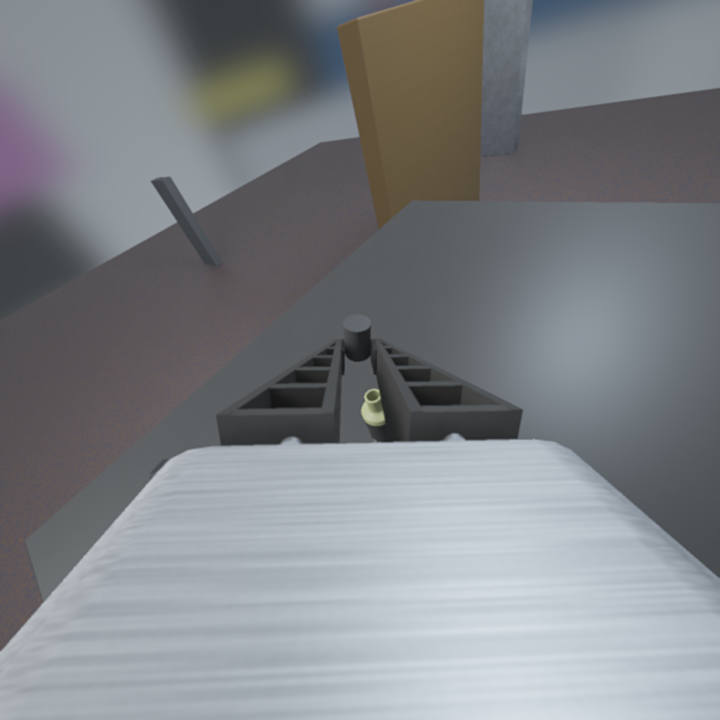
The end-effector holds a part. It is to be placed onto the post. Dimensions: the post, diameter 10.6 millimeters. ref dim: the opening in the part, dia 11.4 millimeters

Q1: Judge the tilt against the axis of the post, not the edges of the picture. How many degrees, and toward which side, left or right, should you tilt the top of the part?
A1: 12 degrees, left
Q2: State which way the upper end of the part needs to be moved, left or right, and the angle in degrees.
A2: Left, 12 degrees
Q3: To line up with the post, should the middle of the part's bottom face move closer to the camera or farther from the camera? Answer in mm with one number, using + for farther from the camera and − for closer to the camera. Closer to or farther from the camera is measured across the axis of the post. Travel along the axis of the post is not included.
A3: -1.1
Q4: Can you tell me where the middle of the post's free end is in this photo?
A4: [372, 395]
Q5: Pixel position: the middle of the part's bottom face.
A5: [358, 353]
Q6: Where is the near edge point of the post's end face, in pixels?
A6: [375, 402]
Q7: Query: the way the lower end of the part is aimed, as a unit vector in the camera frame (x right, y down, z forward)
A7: [0.02, 0.71, 0.70]
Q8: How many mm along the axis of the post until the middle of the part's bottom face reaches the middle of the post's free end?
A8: 36.9 mm
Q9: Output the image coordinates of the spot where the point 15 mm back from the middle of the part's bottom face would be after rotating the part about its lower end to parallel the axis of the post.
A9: [350, 332]
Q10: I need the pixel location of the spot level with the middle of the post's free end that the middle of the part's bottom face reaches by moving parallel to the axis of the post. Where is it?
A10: [372, 394]
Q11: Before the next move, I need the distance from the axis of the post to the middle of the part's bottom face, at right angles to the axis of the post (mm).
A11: 1.1
